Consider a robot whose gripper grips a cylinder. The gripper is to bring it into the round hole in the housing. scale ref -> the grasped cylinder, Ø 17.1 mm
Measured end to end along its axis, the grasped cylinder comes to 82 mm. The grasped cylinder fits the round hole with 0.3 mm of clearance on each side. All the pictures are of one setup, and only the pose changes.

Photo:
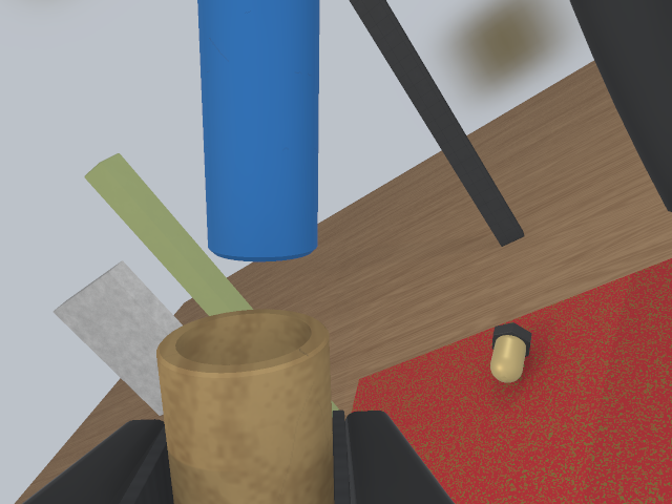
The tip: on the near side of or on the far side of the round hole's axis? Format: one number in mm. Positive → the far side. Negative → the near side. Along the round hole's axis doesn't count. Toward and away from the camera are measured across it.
+13.9
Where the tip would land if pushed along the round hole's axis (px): (267, 302)

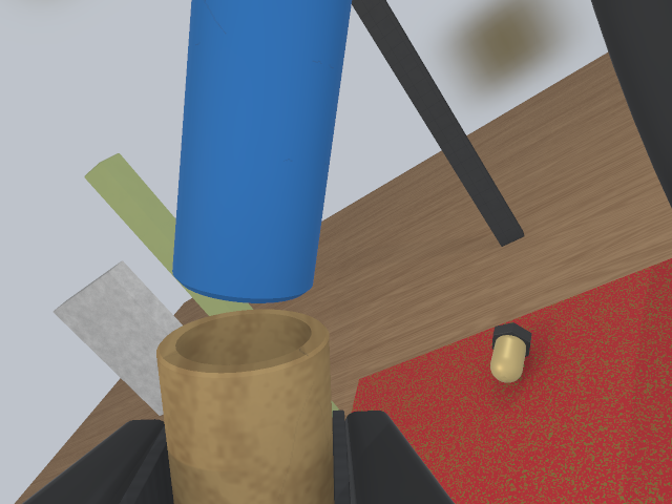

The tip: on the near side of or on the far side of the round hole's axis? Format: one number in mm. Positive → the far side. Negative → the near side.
-2.5
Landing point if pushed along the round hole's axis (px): (248, 342)

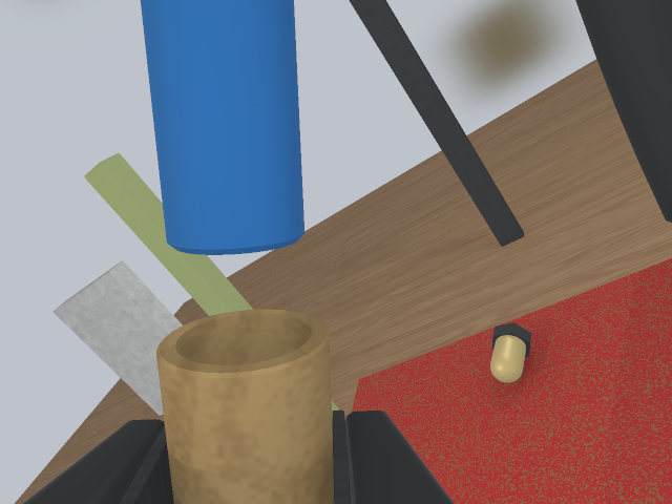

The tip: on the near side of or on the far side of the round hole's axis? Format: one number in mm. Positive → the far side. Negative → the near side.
0.0
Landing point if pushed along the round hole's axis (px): (245, 335)

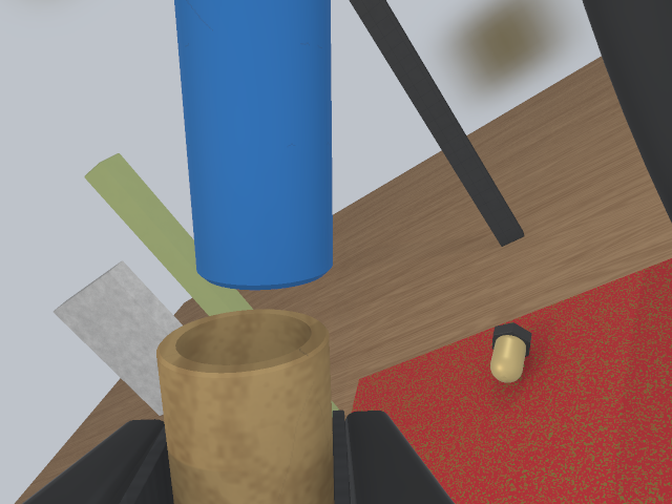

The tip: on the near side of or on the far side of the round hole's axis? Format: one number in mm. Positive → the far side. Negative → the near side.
-1.1
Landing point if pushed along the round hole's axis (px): (270, 336)

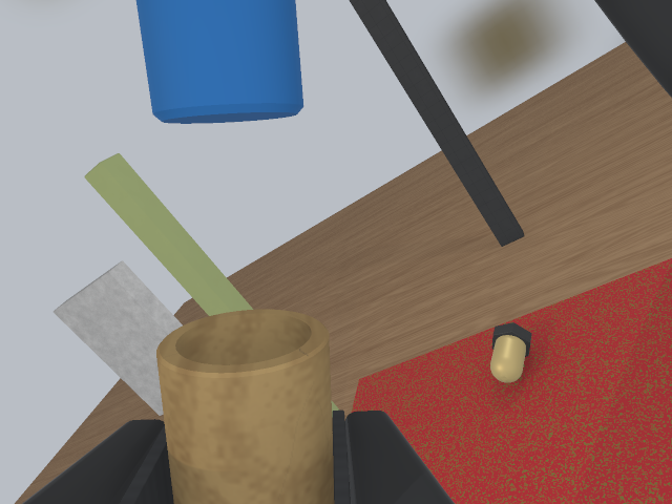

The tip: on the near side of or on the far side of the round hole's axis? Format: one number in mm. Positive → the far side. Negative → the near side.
-2.1
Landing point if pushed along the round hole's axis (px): (248, 341)
